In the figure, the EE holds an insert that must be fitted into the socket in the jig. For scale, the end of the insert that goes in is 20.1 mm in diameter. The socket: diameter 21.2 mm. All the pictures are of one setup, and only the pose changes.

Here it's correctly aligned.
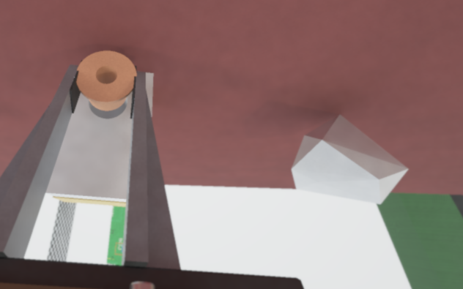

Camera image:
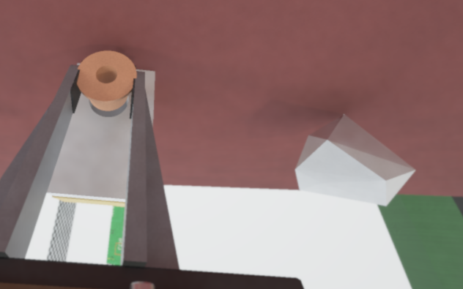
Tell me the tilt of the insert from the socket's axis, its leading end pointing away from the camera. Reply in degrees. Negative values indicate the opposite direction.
-1
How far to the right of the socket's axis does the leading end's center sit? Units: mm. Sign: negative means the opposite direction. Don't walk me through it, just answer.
0.0
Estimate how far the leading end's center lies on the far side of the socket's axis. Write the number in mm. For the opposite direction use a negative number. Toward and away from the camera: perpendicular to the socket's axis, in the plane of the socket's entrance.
0.0
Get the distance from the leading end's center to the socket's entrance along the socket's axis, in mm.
6.7

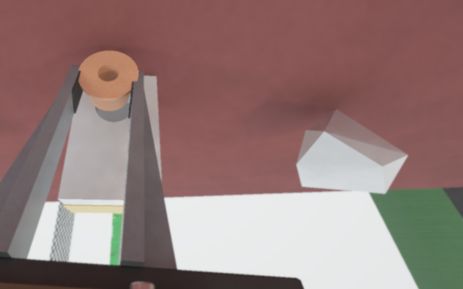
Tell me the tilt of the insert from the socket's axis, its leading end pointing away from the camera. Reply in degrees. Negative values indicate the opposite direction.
-1
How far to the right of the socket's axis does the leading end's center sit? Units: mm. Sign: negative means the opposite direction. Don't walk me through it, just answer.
-2.0
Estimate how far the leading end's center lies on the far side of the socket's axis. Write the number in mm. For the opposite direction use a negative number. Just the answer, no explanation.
-0.1
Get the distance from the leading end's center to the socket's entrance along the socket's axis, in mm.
11.6
